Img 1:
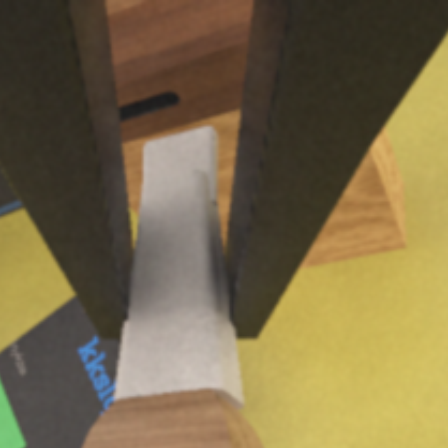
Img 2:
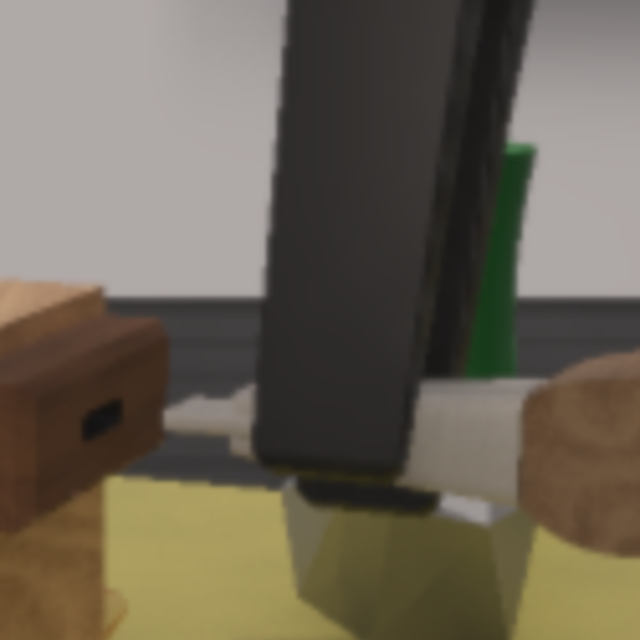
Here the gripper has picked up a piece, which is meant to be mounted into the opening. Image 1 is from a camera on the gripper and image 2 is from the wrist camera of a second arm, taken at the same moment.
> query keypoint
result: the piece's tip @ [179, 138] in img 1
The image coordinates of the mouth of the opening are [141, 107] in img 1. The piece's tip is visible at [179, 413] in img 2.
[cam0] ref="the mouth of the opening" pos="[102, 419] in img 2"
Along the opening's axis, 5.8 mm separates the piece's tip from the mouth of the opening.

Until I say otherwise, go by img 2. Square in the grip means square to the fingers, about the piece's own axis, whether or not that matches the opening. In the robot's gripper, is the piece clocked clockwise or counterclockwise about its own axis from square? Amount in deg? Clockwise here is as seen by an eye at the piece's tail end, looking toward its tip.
counterclockwise, 23 degrees
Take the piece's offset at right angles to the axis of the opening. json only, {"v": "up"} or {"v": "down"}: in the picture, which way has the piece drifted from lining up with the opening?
{"v": "up"}
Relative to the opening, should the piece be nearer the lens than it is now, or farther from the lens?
Nearer
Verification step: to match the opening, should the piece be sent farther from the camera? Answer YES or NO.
NO
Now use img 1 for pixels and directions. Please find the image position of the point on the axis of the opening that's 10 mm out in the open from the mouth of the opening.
[140, 179]
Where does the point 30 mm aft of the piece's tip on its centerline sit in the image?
[179, 370]
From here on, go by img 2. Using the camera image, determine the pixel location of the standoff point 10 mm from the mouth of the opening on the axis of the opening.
[201, 427]
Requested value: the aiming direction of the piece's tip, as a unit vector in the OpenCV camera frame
[-0.92, -0.06, 0.38]
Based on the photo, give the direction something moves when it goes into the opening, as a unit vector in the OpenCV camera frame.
[-0.92, -0.06, 0.38]
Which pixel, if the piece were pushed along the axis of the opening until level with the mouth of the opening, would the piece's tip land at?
[122, 408]
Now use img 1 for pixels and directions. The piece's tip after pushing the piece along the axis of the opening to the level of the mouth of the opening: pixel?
[179, 95]
